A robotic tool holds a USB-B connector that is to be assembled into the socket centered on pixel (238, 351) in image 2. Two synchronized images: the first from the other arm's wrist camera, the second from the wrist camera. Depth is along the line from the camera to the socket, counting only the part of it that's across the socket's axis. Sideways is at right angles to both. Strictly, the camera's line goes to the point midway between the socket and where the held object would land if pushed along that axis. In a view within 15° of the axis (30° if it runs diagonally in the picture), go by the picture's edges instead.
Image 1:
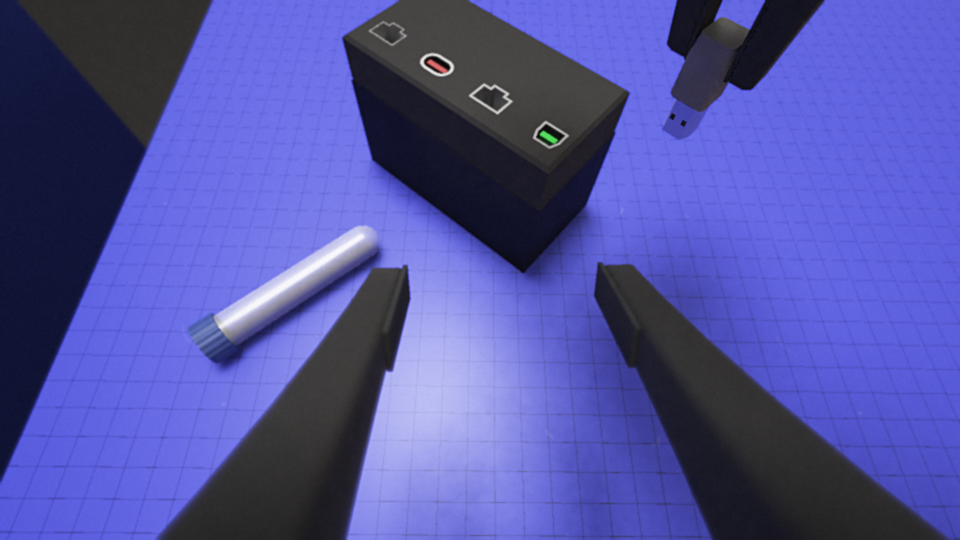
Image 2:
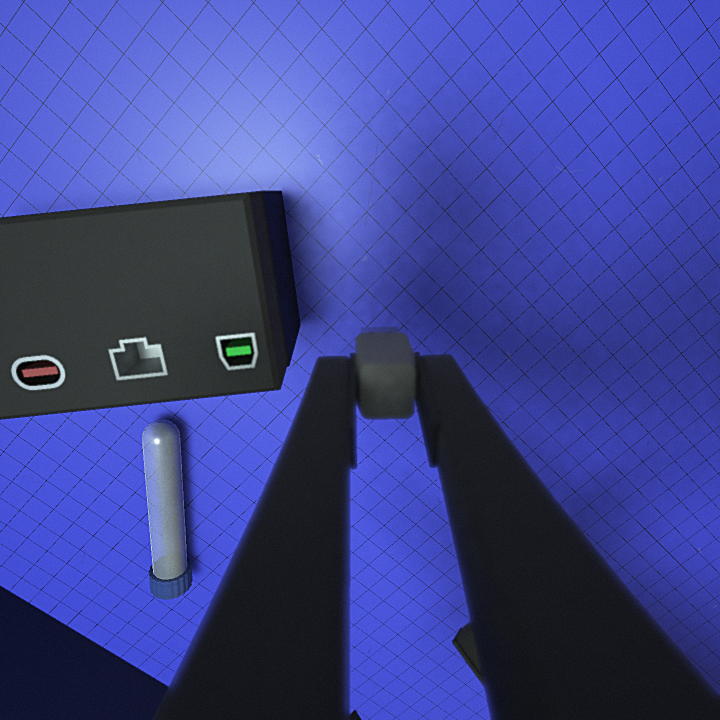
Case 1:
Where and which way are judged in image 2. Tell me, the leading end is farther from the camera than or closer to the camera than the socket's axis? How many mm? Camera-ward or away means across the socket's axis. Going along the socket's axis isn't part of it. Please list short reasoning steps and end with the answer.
Image 2: leading end at (378, 342), socket at (238, 351)
Image 1: leading end at (677, 129), socket at (549, 135)
Let g be the gap along the axis, d the offset away from image 2's camera, and s the offset to the right in image 2
s ≈ 32.3 mm
In image 2 it looks -17.1 mm out along the axis: 0.36 g + 0.88 d - 0.31 s = -17.1
In image 1 it looks 8.8 mm out along the axis: 0.7 g - 0.49 d - 0.52 s = 8.8
Solving: g = 24.0 mm, d = -17.9 mm
Final answer: Closer, 17.9 mm
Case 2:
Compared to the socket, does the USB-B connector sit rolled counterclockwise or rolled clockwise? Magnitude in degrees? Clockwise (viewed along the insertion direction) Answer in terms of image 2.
Clockwise, 5 deg
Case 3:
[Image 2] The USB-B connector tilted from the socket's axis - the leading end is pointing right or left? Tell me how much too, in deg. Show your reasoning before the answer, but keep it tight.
Leading end at (378, 342)
20 mm back along its center line: (384, 372)
If it were straight, that would be at (387, 374)
The difference has a component of 3.7 px left
At about 5.45 px/mm, that's 3.7 / 5.45 = 0.7 mm
Its back end leans asin(0.7 / 20) = 2° that way, so its leading end points right
Final answer: Right, 2 deg
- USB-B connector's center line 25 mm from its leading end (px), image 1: (718, 50)
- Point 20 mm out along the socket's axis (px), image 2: (221, 378)
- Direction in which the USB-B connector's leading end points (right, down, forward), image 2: [-0.01, -0.30, 0.95]
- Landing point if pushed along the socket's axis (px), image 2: (371, 316)
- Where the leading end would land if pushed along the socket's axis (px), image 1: (647, 181)
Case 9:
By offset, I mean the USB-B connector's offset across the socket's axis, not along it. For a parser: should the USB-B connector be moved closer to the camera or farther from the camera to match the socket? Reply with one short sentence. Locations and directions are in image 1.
It should be moved farther from the camera.
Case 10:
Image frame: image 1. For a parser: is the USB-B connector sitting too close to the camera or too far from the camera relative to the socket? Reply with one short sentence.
It is too close to the camera.
